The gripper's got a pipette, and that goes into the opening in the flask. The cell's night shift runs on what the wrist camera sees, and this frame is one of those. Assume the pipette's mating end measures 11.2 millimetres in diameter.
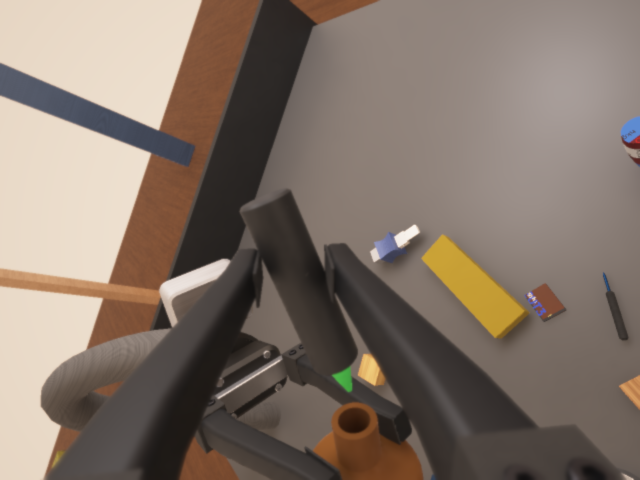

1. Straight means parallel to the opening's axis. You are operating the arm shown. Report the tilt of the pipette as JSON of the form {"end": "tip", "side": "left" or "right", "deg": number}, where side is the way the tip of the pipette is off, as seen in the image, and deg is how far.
{"end": "tip", "side": "right", "deg": 13}
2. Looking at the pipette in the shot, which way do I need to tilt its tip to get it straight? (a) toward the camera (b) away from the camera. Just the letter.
b
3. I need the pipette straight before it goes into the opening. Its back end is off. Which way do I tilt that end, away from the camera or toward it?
Toward the camera.
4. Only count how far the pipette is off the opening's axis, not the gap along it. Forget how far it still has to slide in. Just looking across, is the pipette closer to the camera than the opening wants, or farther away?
farther away
